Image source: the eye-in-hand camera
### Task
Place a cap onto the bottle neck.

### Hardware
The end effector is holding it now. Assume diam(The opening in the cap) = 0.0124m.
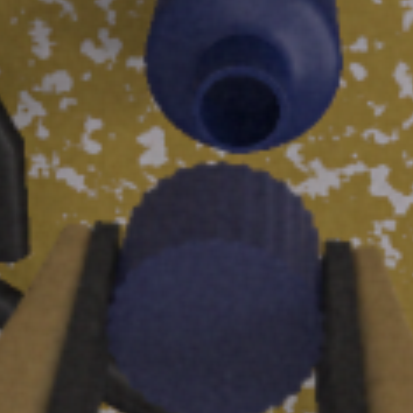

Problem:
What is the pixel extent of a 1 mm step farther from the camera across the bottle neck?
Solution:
8.4
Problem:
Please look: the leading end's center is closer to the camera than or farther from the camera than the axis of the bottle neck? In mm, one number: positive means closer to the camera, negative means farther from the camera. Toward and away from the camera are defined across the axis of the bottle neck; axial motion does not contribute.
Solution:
-0.2
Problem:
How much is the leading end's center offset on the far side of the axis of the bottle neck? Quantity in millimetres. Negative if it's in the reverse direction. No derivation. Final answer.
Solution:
0.2
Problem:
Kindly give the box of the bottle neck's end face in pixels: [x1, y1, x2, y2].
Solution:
[191, 66, 288, 154]
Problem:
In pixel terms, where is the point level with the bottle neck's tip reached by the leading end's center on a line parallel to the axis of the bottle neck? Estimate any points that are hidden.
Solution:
[232, 112]
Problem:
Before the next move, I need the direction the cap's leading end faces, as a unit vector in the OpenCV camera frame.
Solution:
[0.04, -0.40, 0.92]
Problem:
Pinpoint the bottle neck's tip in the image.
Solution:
[239, 111]
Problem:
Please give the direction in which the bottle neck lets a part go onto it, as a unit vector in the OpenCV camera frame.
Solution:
[0.04, -0.40, 0.92]
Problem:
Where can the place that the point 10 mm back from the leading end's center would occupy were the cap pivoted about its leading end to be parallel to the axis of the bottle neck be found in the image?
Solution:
[216, 313]
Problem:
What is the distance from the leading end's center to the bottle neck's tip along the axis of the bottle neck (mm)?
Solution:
28.2
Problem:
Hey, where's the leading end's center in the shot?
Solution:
[221, 248]
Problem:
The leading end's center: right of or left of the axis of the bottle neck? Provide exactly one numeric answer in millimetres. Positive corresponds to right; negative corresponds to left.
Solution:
-0.8
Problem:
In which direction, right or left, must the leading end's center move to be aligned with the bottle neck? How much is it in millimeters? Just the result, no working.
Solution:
0.8 mm right
